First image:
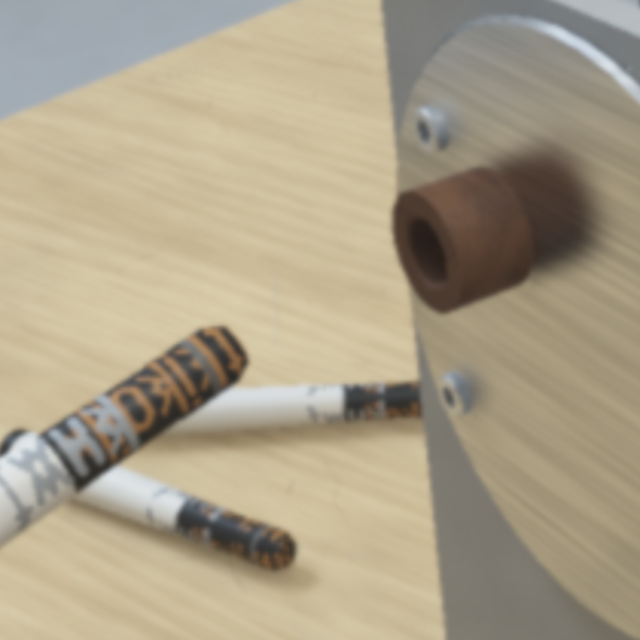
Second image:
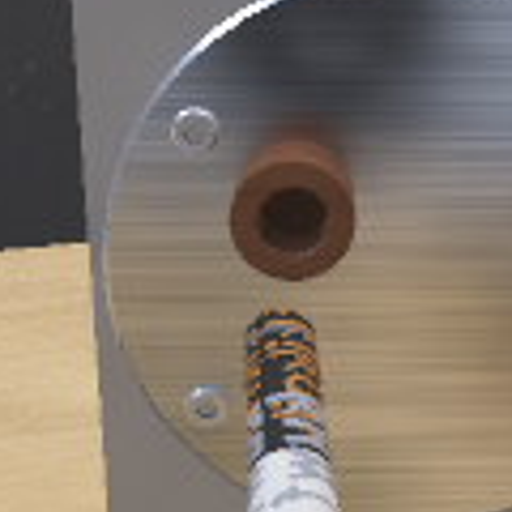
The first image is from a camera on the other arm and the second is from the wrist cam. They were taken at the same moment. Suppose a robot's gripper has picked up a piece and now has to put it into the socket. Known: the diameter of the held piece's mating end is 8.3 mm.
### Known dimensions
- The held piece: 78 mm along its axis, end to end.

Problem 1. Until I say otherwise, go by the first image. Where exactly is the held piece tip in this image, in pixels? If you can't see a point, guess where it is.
[234, 345]

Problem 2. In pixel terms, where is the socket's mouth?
[425, 252]

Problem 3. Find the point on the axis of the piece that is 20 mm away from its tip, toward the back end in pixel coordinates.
[100, 435]

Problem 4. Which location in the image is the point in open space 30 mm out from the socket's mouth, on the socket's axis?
[220, 326]

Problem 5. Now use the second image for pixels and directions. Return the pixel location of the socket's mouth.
[292, 222]

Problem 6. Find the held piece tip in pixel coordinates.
[279, 327]

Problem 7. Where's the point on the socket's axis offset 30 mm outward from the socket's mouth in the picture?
[284, 304]

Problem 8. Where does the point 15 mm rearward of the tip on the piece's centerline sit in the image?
[285, 409]

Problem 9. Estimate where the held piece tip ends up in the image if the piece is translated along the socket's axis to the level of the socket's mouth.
[287, 247]

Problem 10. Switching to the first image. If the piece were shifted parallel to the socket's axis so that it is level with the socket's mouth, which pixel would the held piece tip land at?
[425, 274]

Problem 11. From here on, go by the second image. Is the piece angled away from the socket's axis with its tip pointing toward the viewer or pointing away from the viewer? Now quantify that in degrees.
Toward, 12°

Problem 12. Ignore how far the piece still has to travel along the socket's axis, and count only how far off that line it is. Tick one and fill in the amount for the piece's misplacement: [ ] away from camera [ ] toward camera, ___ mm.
Away from camera, 3.7 mm

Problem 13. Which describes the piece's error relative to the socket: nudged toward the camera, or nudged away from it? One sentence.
It's nudged away from the camera.

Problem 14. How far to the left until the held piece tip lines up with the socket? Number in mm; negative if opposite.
-0.3

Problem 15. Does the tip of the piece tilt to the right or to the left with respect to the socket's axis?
Left

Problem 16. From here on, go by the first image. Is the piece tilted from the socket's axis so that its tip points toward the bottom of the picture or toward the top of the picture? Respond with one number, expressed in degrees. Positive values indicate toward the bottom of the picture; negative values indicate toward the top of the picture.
-13

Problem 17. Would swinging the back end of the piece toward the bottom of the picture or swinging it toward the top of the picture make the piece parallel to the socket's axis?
Up
